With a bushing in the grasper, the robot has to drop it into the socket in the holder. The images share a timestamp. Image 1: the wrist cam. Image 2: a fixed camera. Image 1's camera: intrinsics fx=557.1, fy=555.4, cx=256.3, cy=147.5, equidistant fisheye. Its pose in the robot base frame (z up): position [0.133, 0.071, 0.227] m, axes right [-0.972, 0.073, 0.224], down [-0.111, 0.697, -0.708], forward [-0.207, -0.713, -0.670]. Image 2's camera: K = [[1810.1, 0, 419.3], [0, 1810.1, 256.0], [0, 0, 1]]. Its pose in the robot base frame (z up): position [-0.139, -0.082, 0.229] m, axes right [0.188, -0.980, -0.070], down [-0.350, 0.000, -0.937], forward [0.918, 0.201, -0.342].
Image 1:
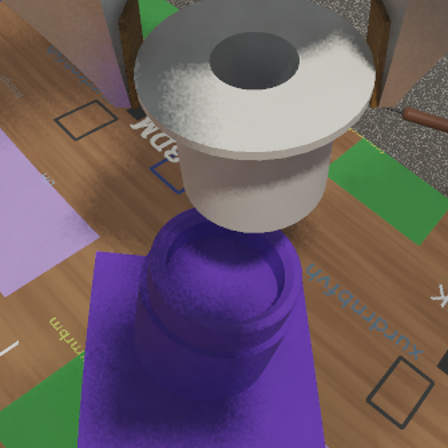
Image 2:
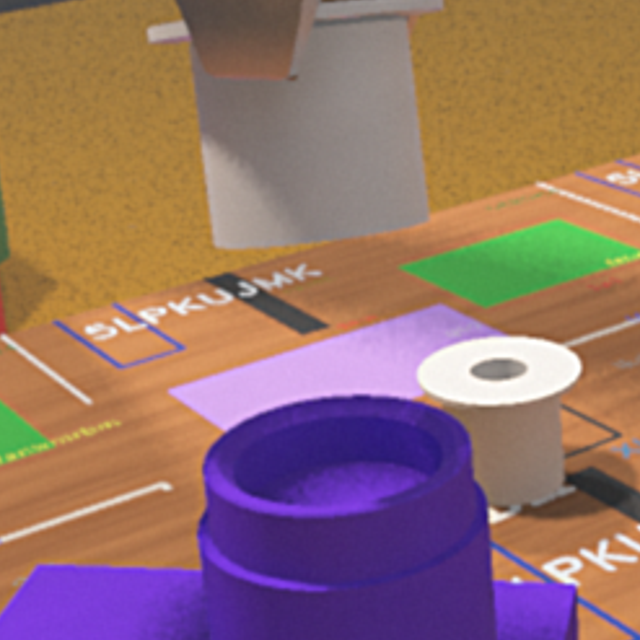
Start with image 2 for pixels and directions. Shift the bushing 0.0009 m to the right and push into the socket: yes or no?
No. That move goes the wrong way. Tilt the bushing's tail end 14.3 deg toward the viewer, pivoting on its bottom. Shift the bushing 0.0009 m to the left. Then guide it straight in.
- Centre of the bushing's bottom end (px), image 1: [254, 171]
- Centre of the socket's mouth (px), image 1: [227, 263]
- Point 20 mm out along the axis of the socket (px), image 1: [243, 218]
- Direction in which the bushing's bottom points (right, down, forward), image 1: [0.00, 0.65, 0.76]
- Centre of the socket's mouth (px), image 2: [336, 449]
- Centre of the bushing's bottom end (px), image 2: [322, 232]
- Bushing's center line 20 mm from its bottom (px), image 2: [306, 98]
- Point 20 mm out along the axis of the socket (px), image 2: [325, 331]
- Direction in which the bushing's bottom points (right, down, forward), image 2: [0.12, 0.99, 0.10]
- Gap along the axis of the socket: 0.0358 m
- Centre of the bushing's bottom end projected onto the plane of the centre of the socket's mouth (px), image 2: [342, 448]
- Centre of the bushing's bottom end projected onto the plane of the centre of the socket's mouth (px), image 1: [225, 261]

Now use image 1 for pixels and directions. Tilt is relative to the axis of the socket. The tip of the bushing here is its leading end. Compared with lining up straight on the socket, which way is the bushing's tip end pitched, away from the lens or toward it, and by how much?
Away from the lens, 9.2°

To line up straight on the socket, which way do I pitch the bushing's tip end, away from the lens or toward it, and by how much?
Toward the lens, 9.2°

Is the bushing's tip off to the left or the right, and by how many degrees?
The right, 11.1°

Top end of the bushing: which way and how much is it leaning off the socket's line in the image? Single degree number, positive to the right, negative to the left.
-11.1°

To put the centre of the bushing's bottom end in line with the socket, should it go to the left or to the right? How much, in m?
Right, 0.0008 m
